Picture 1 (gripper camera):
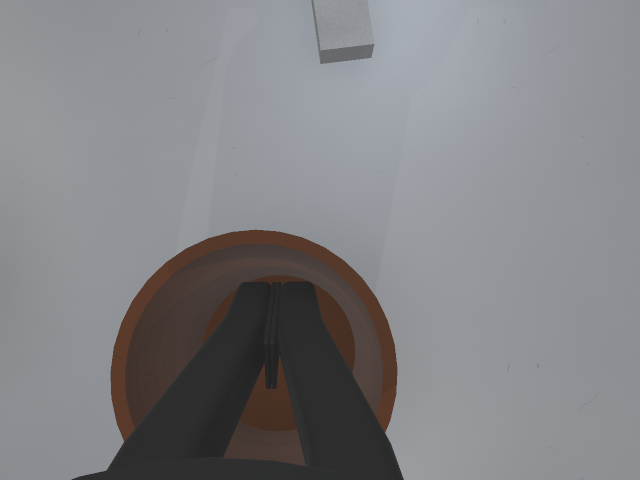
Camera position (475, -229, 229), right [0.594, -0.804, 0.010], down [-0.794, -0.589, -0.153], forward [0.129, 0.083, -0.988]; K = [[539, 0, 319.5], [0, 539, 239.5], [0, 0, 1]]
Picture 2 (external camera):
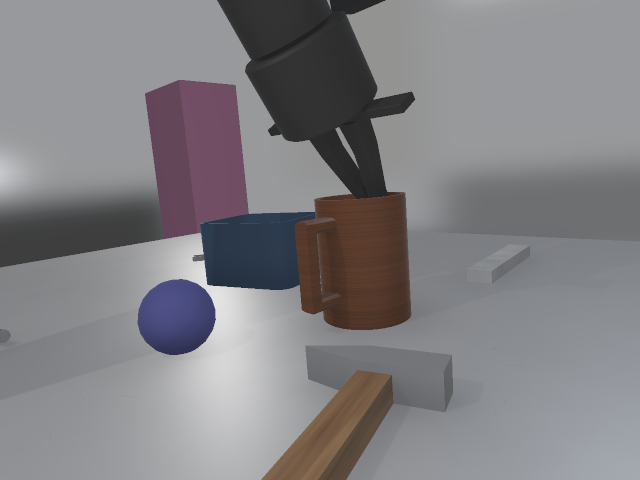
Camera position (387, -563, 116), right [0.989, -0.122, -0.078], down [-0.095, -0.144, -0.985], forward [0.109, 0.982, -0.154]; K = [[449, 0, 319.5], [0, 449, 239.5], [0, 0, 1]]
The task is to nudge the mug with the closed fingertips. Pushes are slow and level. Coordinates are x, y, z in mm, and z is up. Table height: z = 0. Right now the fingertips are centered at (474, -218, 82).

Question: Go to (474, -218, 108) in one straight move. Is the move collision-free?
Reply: Yes
